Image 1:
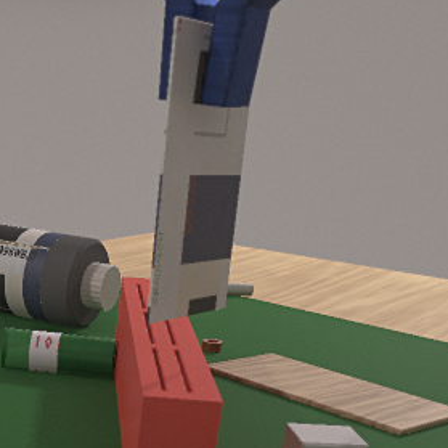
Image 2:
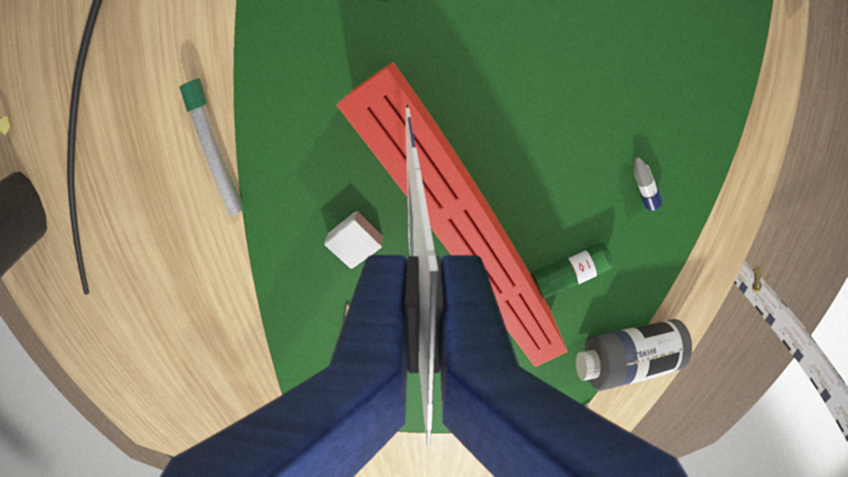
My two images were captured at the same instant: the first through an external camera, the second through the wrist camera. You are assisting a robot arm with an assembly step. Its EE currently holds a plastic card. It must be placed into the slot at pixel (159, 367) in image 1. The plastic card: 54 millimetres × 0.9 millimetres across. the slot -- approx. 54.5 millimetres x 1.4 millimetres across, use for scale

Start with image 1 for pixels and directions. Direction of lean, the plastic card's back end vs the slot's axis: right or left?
Left
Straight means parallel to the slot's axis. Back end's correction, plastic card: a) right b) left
a
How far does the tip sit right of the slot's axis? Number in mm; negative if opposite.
+7.3
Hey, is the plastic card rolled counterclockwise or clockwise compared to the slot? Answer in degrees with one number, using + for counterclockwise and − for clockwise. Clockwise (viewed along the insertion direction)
-33
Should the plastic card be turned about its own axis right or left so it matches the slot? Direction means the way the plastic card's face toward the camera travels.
Right
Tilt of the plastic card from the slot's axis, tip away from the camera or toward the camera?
Toward
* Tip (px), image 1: [187, 315]
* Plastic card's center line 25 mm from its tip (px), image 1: [196, 237]
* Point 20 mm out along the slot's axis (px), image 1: [166, 308]
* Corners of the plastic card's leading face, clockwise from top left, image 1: [148, 323], [221, 308], [223, 308], [150, 323]
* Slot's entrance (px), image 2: [422, 149]
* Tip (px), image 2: [408, 176]
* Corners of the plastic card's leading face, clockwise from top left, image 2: [405, 108], [408, 108], [410, 234], [408, 234]
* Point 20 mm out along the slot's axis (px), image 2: [424, 166]
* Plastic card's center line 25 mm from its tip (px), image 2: [411, 210]
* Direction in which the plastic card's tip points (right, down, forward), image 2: [-0.08, -0.57, 0.82]
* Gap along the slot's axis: 18.1 mm
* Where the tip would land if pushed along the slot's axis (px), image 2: [408, 159]
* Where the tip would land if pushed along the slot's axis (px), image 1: [180, 368]
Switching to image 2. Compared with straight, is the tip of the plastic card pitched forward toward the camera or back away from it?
The tip is pitched forward toward the camera.
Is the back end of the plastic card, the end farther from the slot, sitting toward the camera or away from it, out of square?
Away from it
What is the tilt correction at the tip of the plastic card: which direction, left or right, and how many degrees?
Right, 3°
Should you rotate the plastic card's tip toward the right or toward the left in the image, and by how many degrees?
Toward the right, 3°
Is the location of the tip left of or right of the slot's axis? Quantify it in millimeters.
5.9 mm left
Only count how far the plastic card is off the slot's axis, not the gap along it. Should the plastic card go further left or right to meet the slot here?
right
